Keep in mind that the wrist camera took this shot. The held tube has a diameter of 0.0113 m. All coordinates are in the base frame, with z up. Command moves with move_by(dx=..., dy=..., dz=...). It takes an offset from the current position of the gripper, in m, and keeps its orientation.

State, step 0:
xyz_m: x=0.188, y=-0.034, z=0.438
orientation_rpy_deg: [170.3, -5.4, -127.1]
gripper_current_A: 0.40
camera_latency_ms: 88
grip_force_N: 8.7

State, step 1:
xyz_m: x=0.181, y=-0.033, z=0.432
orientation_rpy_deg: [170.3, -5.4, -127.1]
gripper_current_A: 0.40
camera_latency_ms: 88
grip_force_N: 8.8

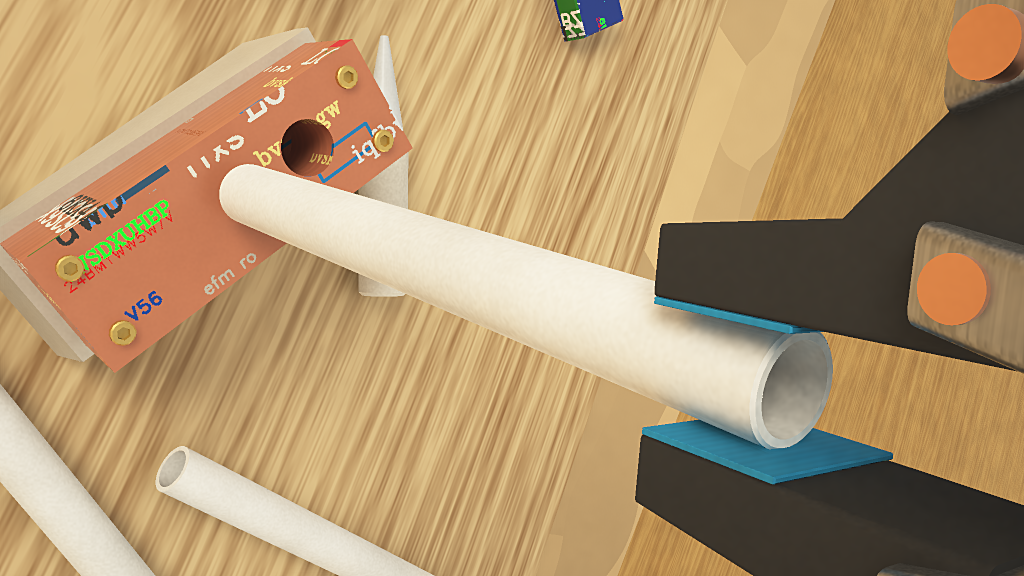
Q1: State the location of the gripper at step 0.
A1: x=0.188, y=-0.034, z=0.438

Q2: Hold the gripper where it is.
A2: move_by(dx=0.000, dy=0.000, dz=0.000)

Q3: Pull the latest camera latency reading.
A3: 88 ms
